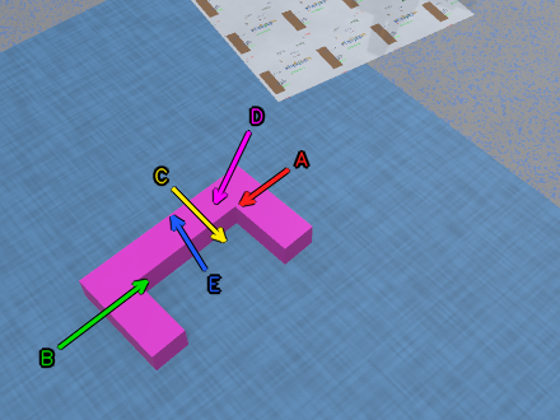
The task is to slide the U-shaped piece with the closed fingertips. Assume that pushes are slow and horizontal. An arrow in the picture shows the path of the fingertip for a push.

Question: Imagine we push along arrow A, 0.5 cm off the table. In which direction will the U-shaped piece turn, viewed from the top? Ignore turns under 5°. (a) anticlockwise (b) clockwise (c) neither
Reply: c
